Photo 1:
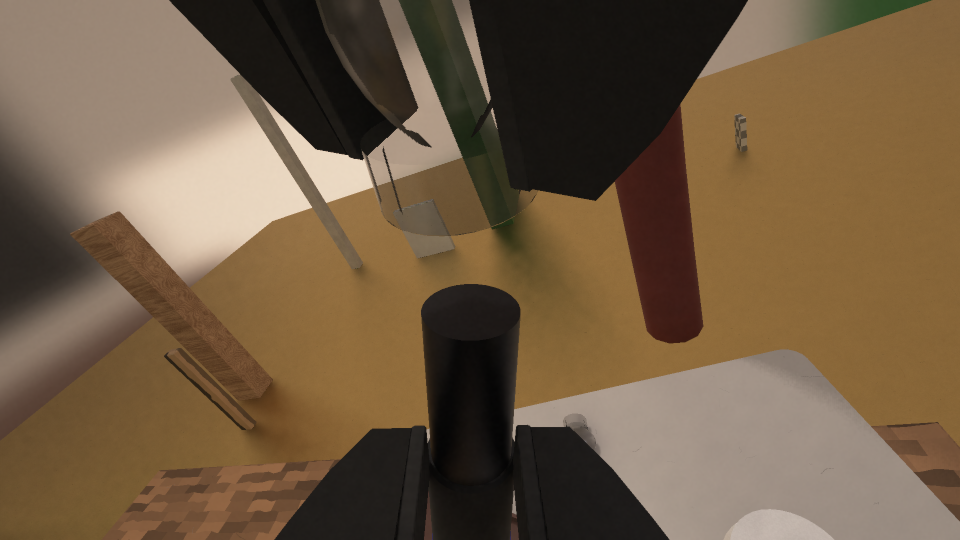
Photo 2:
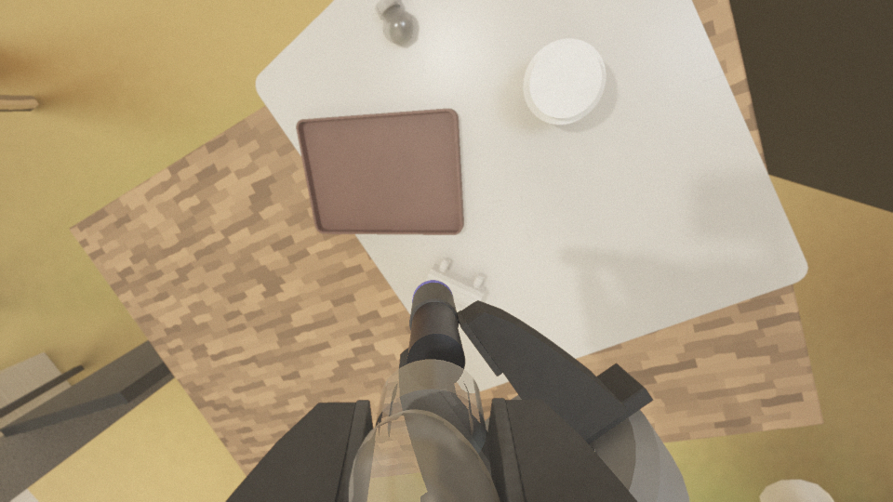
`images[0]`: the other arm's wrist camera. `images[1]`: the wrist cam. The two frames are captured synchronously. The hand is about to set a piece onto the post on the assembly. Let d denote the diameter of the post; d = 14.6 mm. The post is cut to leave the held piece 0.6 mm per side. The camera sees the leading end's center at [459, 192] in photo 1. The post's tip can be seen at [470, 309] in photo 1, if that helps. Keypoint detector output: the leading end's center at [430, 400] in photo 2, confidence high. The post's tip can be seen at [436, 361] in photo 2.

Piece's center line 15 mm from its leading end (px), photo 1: [436, 65]
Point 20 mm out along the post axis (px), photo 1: [470, 175]
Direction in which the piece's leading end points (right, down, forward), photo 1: [0.13, 0.78, 0.61]
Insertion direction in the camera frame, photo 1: [-0.01, 0.89, 0.46]
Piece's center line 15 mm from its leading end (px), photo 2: [430, 466]
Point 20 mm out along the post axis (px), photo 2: [438, 404]
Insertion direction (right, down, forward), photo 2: [-0.04, -0.10, 0.99]
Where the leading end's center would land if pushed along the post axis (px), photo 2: [430, 363]
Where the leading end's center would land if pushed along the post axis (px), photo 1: [461, 307]

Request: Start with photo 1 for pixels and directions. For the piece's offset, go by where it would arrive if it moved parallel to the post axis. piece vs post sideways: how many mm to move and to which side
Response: 1.5 mm, right

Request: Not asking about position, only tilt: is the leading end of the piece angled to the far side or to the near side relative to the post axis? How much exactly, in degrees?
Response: 10.4 degrees to the far side

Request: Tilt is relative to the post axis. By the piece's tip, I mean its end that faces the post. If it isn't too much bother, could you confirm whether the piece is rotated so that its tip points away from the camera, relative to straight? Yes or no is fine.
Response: Yes

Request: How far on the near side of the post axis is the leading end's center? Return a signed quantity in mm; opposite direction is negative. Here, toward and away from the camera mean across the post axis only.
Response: -0.6

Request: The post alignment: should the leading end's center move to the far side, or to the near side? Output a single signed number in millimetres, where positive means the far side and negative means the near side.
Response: -0.6

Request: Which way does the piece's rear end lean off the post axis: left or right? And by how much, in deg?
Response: 8.1 degrees left

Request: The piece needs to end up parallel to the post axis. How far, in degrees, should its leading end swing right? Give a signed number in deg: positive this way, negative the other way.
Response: -8.1

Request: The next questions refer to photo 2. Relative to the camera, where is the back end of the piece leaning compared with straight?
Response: Away from the camera

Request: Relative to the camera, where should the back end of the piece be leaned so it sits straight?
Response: Toward the camera

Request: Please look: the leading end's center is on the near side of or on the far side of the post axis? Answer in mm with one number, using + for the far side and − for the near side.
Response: 0.3
